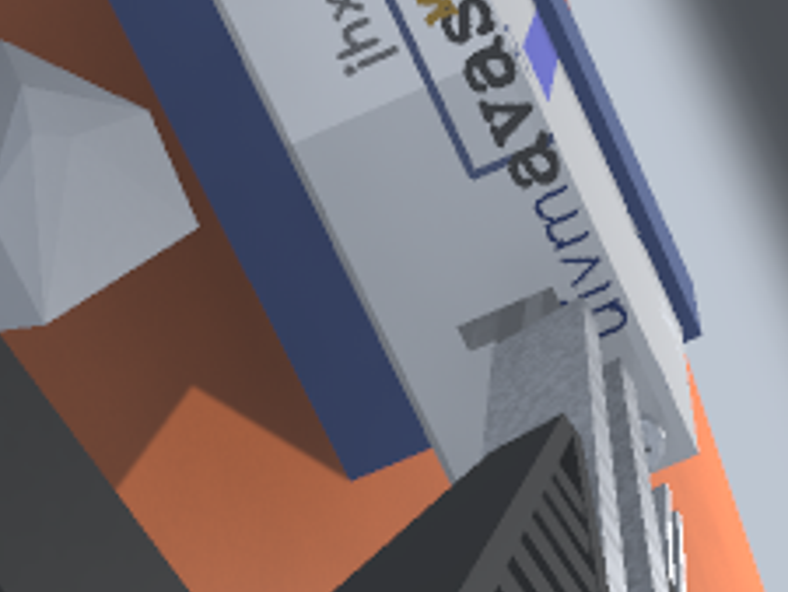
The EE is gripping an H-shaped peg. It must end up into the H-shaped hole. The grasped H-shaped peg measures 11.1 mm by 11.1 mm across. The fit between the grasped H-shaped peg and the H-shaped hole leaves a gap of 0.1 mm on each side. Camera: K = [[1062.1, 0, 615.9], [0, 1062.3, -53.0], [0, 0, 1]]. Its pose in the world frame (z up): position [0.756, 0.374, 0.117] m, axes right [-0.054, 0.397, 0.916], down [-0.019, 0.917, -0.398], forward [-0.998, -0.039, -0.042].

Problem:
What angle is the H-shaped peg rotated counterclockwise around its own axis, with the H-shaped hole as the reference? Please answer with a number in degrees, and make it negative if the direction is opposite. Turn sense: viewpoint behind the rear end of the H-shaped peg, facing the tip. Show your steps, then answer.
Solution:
Across its tip, its midline runs from (518, 389) to (607, 337)
Matched to the H-shaped hole, that would run from (516, 384) to (610, 341)
So it's rolled about 6° counterclockwise
=> 6

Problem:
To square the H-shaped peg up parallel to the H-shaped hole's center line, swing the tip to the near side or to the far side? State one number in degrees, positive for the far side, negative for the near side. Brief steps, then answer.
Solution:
Tip at (563, 363)
10 mm back along its center line: (565, 411)
If it were straight, that would be at (559, 414)
The difference has a component of 3.7 px to the near side
At about 9.5 px/mm, that's 3.7 / 9.5 = 0.4 mm
Its rear end leans asin(0.4 / 10) = 2° that way, so its tip points to the far side
=> -2

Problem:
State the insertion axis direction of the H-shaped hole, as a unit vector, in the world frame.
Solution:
[-0.99, -0.15, 0.00]

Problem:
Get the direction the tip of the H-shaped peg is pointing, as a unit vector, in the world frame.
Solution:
[-0.99, -0.15, -0.07]

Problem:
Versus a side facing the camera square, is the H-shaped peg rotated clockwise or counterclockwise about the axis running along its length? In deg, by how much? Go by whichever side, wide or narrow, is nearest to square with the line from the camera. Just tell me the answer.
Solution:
28° counterclockwise

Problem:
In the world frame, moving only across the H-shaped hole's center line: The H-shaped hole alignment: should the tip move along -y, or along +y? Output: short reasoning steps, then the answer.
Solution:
Move right ≈ -4.2 mm, along [-0.08, 0.50, 0.86]
Move to the far side ≈ -0.5 mm, along [-0.13, 0.85, -0.51]
y: -4.2 × 0.5 + -0.5 × 0.85 = -2.5 mm
=> -y

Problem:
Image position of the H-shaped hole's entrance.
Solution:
(525, 351)

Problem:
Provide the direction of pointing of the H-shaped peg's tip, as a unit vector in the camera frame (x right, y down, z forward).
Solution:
[-0.07, -0.09, 0.99]

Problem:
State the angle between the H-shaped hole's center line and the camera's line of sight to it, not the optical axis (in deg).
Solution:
28

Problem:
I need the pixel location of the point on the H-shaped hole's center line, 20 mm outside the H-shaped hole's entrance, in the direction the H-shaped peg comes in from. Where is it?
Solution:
(508, 462)

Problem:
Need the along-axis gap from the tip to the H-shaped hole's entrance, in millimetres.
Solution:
0.5

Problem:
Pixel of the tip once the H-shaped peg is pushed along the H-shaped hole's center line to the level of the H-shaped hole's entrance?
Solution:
(563, 360)
